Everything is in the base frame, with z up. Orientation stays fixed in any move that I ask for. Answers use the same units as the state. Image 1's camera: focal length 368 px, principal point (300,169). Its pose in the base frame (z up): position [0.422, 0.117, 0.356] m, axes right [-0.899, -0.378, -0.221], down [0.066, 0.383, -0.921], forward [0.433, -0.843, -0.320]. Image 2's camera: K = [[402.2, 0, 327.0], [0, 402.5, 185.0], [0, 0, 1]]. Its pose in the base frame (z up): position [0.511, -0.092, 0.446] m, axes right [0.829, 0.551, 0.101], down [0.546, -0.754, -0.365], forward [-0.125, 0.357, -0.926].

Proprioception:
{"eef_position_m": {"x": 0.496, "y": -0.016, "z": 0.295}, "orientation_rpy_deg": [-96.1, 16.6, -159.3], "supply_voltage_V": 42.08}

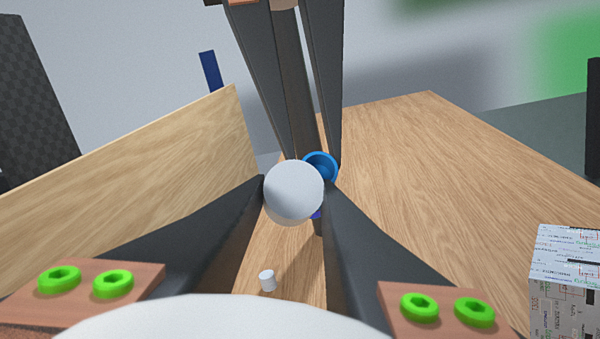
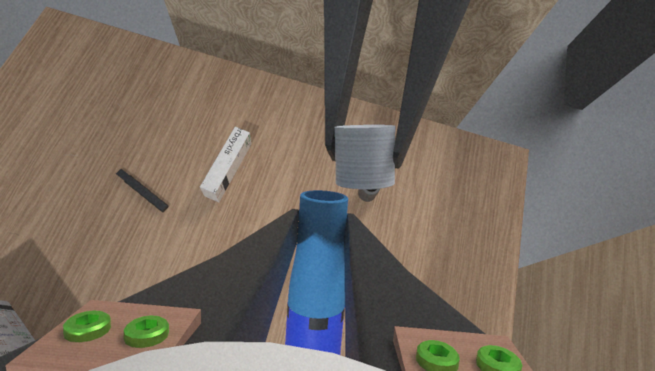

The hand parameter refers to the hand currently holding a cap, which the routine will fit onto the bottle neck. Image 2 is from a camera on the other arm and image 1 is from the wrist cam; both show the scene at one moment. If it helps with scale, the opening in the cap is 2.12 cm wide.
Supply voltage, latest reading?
42.08 V
